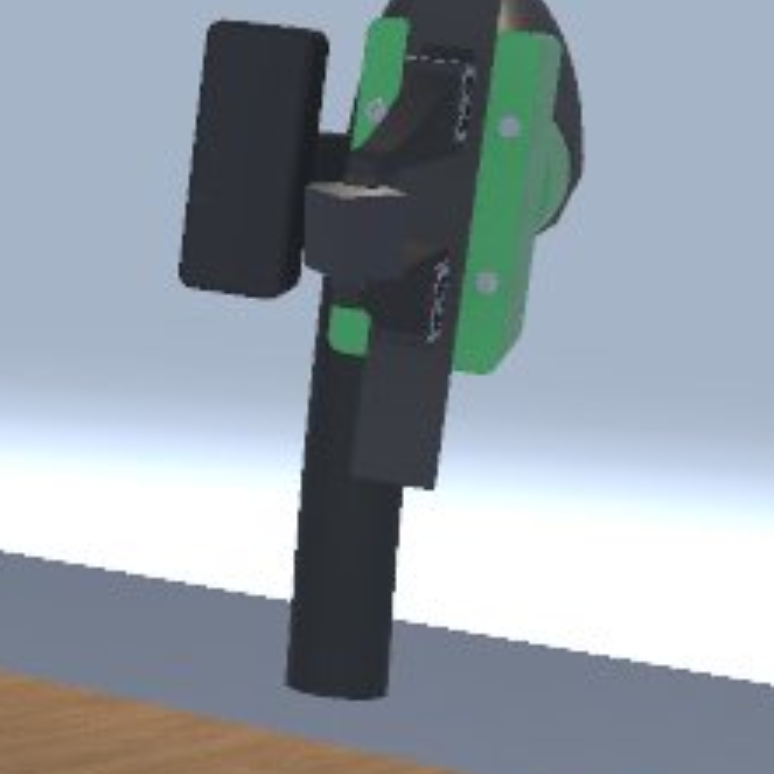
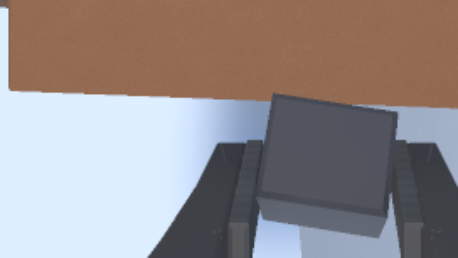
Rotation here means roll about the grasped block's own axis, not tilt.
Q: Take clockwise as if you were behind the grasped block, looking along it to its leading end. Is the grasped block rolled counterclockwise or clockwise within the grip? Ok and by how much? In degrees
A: Clockwise, 8 deg
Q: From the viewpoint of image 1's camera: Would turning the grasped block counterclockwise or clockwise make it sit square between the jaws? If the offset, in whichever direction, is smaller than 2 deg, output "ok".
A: Clockwise
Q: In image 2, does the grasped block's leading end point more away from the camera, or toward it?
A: Away
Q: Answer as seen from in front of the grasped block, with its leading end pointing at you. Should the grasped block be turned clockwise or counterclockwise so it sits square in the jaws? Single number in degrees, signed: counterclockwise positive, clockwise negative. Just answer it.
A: -8
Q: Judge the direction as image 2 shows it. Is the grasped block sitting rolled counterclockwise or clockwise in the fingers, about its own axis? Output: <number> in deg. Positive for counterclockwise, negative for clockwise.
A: -8
